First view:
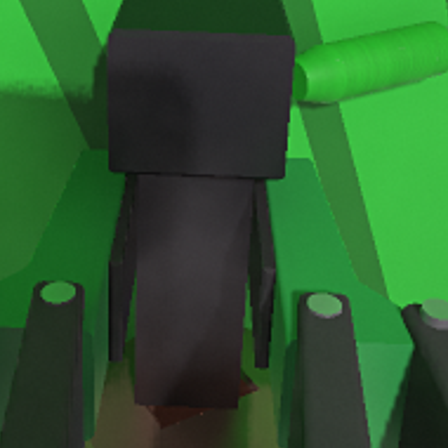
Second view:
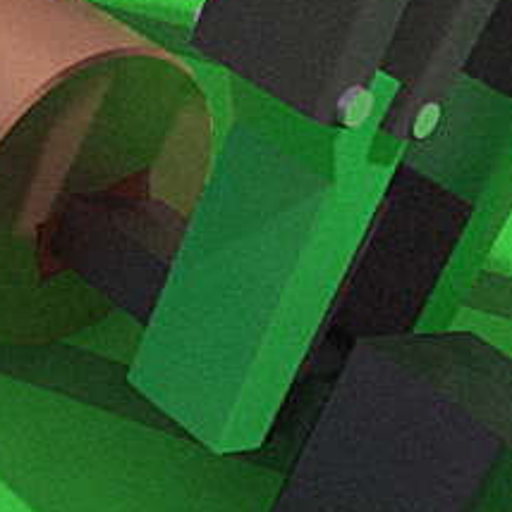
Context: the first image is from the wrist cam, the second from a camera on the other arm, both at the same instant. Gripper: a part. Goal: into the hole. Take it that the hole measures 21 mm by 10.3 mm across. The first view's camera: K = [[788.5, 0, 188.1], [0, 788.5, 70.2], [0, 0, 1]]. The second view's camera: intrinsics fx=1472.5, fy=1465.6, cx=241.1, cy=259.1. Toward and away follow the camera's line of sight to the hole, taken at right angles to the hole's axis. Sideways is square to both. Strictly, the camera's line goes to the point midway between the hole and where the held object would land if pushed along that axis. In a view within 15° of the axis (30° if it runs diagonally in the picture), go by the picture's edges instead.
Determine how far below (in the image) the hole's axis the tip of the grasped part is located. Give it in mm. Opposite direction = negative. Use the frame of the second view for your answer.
-1.1
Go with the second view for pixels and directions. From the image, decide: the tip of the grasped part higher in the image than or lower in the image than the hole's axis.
higher
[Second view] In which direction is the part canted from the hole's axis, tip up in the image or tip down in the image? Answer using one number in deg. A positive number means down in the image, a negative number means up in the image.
0
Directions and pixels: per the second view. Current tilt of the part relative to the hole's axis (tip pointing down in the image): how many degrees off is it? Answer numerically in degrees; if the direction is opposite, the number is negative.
0
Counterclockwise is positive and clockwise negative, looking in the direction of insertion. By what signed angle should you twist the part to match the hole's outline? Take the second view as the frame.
+31°
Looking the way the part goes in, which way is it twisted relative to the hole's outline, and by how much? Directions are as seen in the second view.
Clockwise, 31°
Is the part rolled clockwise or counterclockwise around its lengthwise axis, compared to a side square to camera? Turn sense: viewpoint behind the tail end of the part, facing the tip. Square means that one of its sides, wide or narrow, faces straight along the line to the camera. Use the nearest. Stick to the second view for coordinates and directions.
counterclockwise
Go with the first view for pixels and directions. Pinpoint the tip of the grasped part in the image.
[187, 389]
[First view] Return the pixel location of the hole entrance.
[196, 388]
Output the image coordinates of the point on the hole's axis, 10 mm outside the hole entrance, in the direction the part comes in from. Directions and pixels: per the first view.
[198, 349]
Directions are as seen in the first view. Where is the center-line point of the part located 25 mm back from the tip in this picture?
[191, 286]
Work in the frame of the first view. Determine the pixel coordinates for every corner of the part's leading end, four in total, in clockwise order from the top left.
[139, 369], [236, 374], [238, 409], [134, 404]
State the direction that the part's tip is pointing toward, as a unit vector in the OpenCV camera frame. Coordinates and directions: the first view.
[-0.03, 0.94, 0.34]
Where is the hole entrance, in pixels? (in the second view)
[94, 224]
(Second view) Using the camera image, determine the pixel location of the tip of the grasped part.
[104, 223]
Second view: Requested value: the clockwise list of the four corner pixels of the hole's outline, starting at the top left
[38, 228], [145, 171], [145, 221], [42, 279]
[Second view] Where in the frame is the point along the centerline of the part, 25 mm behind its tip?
[212, 304]
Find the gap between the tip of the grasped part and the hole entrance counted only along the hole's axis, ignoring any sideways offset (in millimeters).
0.1
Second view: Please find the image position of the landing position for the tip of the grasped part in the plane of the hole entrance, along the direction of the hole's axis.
[104, 223]
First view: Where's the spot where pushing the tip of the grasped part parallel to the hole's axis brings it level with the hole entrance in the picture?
[187, 389]
